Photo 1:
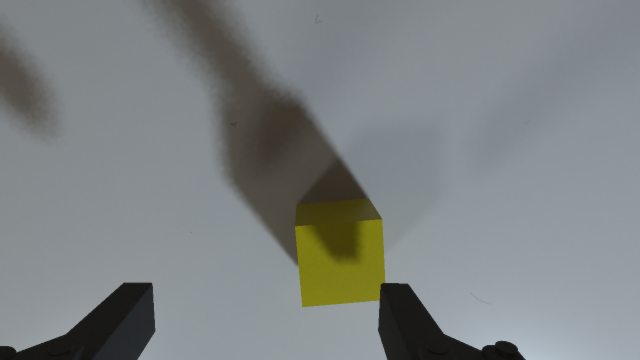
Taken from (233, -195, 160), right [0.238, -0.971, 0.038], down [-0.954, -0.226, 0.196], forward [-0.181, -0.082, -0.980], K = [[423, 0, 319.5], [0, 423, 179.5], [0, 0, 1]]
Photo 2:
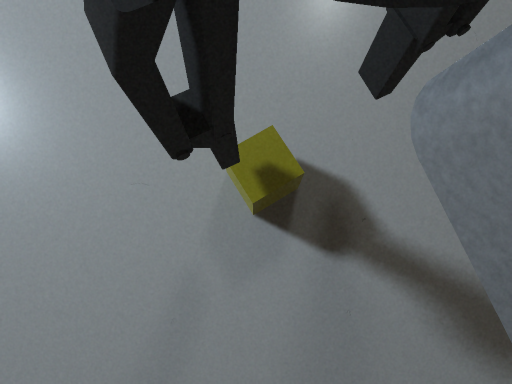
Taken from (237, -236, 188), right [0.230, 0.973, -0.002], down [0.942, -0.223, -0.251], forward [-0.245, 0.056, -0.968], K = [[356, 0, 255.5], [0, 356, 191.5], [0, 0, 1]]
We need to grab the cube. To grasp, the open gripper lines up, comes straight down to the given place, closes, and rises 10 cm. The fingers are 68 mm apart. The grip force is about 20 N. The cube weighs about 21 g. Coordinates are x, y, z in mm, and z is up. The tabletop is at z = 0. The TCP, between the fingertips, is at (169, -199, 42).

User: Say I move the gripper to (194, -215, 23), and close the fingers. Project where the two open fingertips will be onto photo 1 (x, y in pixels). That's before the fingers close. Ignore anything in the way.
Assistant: (234, 224) and (433, 225)

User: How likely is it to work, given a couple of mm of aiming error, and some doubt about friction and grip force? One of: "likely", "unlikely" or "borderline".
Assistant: likely

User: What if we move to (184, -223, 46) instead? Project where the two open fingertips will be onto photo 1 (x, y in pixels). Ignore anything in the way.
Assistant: (241, 285) and (473, 286)

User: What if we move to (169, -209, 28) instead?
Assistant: (196, 292) and (398, 293)

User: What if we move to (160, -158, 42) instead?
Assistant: (8, 308) and (239, 308)

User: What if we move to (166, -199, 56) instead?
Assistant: (133, 345) and (385, 344)

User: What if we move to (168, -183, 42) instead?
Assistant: (98, 301) and (326, 302)
